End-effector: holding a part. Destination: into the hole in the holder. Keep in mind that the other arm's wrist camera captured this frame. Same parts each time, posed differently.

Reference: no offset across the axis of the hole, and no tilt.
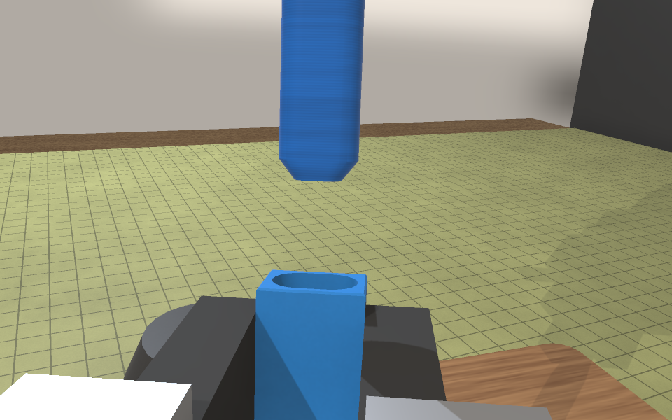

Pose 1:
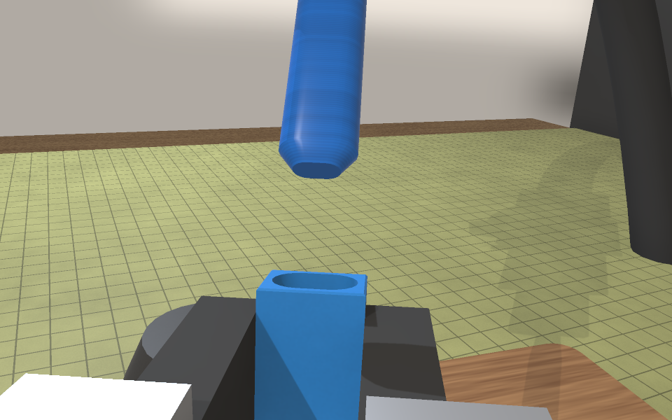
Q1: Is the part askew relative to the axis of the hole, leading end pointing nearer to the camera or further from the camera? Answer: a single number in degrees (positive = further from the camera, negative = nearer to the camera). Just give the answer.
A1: -34.9
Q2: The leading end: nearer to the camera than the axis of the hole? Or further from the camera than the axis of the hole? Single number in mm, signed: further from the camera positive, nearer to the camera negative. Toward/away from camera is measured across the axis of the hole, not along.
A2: -2.1
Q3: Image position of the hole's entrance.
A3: [315, 280]
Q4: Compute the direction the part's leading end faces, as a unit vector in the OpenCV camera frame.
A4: [-0.06, 0.89, -0.45]
